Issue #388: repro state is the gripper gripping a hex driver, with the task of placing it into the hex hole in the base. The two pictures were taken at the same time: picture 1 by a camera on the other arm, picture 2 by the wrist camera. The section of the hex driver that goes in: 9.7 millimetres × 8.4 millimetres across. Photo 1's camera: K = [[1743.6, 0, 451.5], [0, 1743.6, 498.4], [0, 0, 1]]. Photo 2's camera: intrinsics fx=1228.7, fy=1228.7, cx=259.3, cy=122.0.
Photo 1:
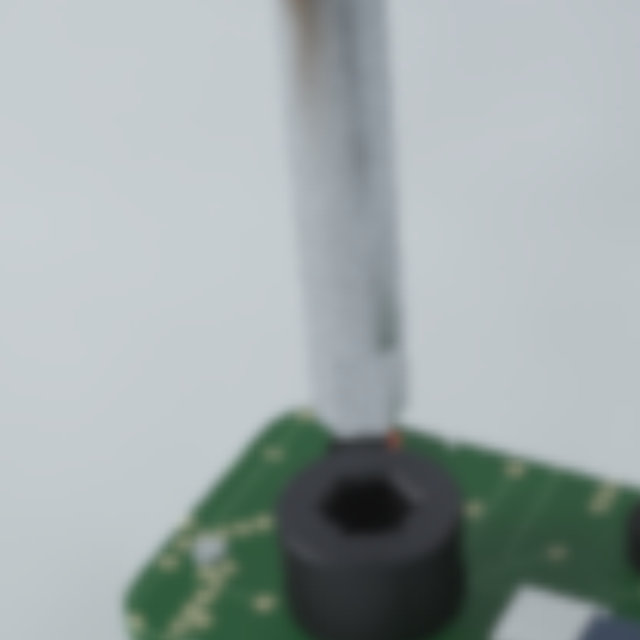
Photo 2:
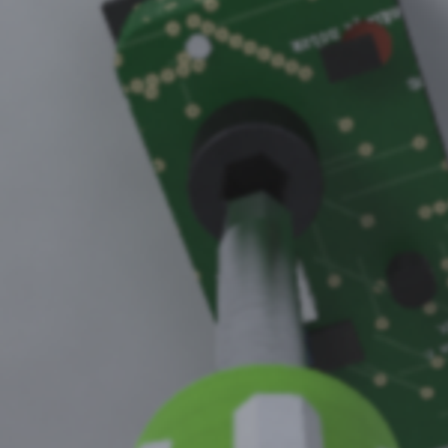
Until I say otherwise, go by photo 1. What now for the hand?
It's lined up and straight, so guide it straight in.
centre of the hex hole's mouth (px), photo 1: (369, 502)
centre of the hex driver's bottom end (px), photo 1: (361, 413)
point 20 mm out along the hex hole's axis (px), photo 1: (357, 345)
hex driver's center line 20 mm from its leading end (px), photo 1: (348, 241)
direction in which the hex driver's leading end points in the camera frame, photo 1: [0.03, 0.76, 0.65]
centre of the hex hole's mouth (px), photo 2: (255, 189)
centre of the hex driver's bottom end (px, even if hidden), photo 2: (256, 222)
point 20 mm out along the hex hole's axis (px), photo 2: (258, 247)
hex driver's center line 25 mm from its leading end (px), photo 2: (259, 308)
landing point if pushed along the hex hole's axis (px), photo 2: (255, 189)
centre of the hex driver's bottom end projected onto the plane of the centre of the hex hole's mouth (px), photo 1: (368, 503)
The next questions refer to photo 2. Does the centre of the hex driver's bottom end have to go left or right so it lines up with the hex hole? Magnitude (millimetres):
0.1 mm right
